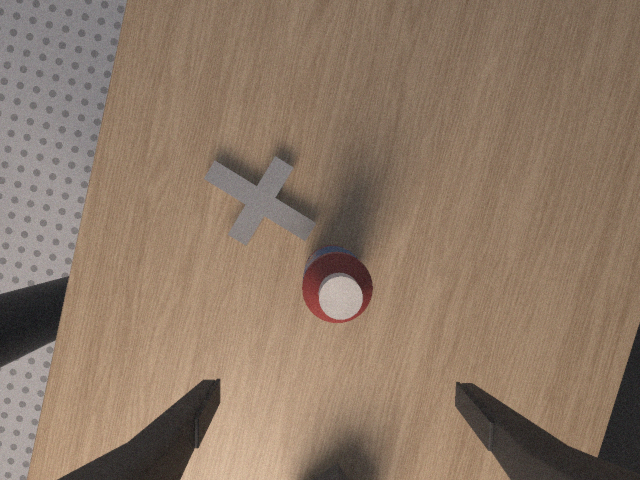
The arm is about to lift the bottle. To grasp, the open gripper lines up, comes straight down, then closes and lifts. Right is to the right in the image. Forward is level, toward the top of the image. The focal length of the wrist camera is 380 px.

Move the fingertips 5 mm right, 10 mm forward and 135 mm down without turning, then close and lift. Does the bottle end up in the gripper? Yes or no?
Yes

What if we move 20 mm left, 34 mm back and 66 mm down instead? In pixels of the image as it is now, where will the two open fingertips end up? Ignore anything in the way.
(214, 395) and (370, 397)

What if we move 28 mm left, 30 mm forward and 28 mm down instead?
(167, 288) and (365, 292)
